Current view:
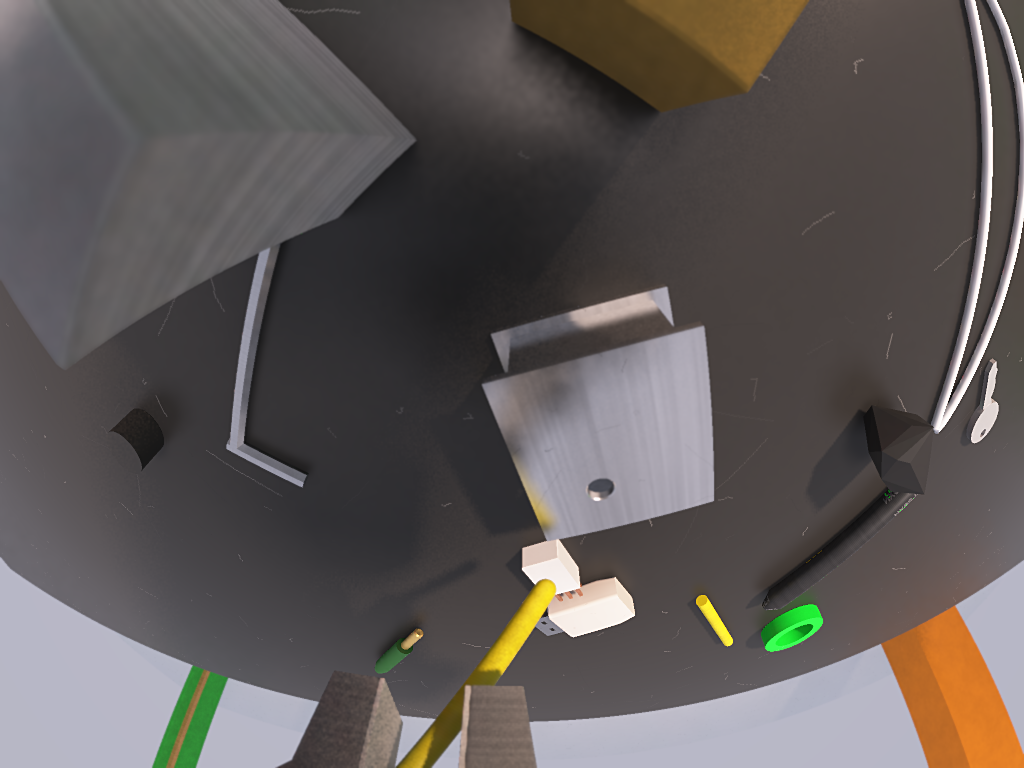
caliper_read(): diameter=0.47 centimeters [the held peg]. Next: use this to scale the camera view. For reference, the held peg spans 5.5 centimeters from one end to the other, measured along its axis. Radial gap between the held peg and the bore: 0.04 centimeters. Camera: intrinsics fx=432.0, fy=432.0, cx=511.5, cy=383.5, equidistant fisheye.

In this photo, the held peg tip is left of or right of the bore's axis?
Left
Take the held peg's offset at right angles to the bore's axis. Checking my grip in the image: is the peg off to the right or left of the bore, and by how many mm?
Left, 12.1 mm
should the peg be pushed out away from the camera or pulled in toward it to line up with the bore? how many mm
pulled in toward the camera, 19.1 mm
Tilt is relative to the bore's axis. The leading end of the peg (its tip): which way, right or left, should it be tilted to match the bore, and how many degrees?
Left, 29°
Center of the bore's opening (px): x=601, y=489
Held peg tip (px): x=550, y=581
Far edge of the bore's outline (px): x=601, y=499
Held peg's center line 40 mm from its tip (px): x=439, y=736
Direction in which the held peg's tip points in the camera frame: [0.51, -0.44, 0.74]
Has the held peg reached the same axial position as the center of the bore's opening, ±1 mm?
No
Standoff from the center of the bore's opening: 0.0074 m
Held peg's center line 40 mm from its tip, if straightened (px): x=555, y=767
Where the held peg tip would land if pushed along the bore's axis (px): x=549, y=554
